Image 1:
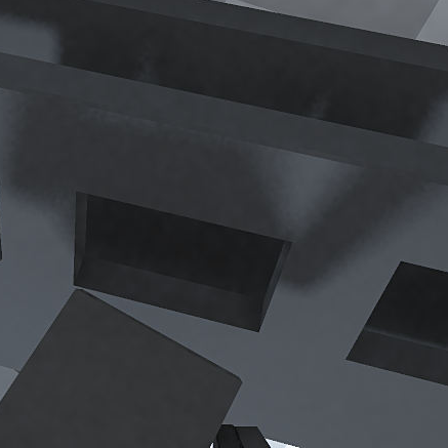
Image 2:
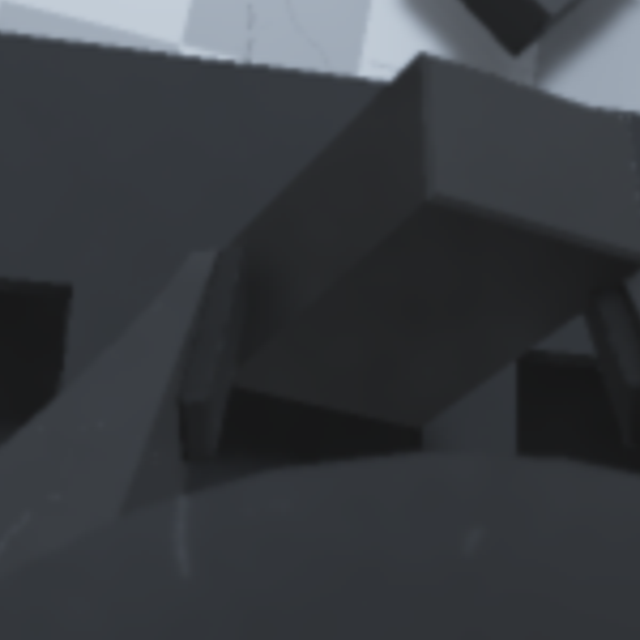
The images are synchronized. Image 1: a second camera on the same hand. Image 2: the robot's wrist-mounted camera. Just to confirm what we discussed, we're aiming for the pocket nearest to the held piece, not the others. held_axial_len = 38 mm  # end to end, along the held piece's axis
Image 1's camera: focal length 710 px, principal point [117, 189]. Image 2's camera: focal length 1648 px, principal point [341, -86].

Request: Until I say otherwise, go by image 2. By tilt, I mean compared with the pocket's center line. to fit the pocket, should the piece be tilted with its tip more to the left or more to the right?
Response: right
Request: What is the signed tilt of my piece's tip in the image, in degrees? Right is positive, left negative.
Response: -16°
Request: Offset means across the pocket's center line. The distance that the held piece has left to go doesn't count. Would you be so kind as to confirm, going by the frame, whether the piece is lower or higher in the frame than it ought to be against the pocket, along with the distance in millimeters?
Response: Higher, 5 mm
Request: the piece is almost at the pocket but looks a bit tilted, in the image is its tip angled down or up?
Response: its tip is angled down.
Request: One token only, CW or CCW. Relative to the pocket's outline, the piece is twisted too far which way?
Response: CW
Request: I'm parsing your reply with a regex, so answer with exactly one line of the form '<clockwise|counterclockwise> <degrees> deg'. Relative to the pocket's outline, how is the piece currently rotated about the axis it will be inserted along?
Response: clockwise 2 deg
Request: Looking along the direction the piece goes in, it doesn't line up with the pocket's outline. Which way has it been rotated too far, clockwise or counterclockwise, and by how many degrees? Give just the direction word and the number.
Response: clockwise 2
